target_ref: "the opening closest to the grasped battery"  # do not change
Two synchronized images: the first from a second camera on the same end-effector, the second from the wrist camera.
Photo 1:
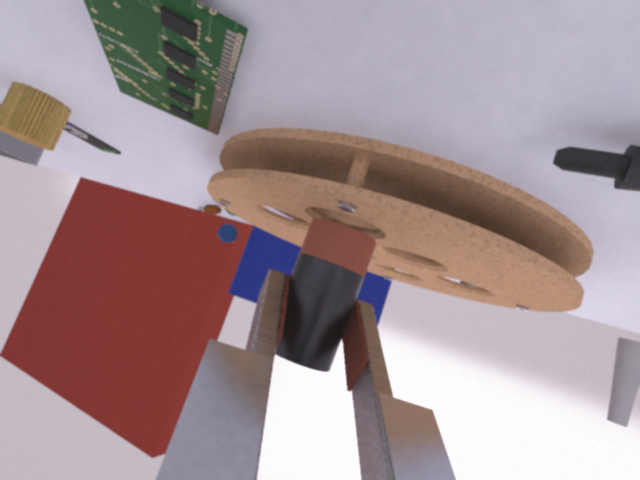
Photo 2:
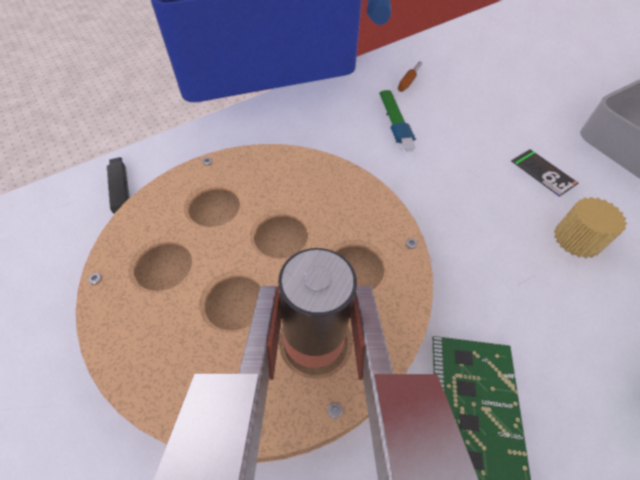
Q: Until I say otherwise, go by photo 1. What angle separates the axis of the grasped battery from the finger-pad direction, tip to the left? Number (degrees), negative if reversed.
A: -1.7
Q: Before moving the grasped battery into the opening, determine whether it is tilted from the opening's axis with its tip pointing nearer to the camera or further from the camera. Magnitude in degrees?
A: 0.8 deg nearer
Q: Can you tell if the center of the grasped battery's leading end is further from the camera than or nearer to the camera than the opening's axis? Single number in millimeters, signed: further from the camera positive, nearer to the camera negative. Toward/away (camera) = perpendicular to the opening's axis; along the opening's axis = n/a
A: +0.7
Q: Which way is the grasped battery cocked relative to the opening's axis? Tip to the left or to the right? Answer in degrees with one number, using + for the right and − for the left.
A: +1.9
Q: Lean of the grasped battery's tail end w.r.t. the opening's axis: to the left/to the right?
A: left
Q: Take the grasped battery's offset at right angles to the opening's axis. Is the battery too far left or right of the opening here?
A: right
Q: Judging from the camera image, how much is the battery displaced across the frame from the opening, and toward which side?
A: 0.7 mm toward the right
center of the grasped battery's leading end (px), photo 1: (344, 230)
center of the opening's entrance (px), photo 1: (344, 223)
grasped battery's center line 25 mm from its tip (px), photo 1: (321, 293)
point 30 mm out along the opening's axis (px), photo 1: (319, 299)
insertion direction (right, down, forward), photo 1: [0.33, -0.93, 0.15]
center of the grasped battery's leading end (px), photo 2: (313, 337)
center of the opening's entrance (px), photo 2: (315, 341)
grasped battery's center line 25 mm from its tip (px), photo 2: (315, 312)
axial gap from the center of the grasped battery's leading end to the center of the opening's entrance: 2.5 mm
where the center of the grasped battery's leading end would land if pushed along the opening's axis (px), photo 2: (314, 340)
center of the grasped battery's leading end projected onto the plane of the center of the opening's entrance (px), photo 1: (346, 224)
